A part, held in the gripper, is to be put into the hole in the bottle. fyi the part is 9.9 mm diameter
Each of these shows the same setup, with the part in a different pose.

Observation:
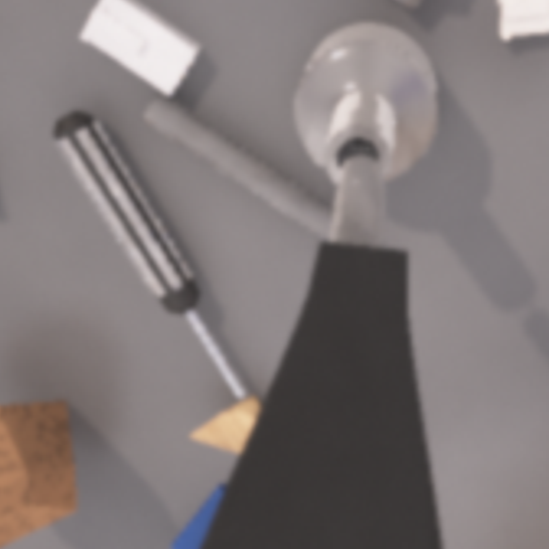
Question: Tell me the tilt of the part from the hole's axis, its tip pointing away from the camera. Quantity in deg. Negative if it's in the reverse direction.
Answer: 0
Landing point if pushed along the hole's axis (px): [364, 161]

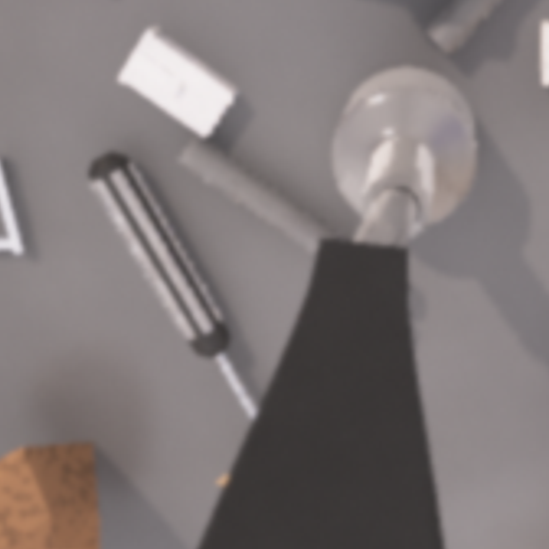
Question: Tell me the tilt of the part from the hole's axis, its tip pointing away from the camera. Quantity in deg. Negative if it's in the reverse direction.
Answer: 4
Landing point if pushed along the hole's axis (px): [395, 207]
